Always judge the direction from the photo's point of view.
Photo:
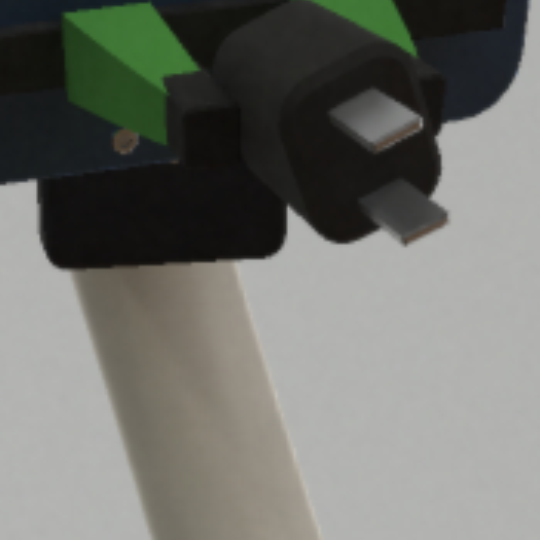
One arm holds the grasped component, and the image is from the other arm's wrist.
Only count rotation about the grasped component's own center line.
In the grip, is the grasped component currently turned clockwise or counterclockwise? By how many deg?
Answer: 21 degrees counterclockwise
